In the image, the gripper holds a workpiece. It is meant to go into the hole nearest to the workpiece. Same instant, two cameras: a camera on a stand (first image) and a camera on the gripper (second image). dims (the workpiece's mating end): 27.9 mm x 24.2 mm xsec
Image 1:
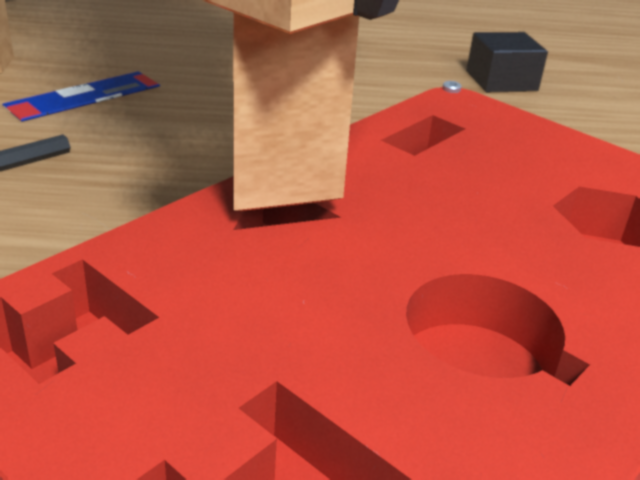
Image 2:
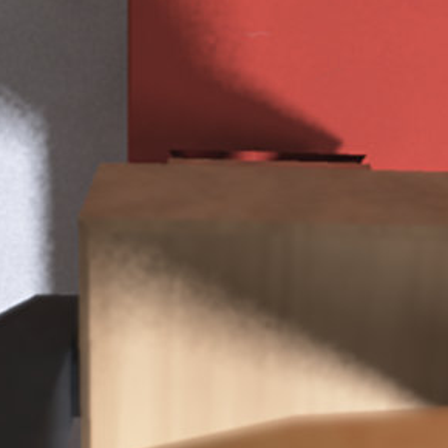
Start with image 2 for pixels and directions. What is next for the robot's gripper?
It's lined up and straight, so slide it straight in.
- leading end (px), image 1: [280, 191]
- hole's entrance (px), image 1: [279, 206]
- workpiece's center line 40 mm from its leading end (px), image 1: [286, 39]
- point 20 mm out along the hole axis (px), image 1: [283, 137]
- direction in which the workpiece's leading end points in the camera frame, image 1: [-0.06, 0.83, 0.56]
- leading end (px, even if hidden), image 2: [266, 215]
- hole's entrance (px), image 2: [265, 207]
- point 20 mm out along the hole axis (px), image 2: [270, 246]
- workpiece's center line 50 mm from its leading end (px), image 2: [279, 339]
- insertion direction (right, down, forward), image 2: [0.00, -0.35, 0.94]
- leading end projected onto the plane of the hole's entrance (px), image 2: [265, 207]
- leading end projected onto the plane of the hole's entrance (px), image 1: [280, 206]
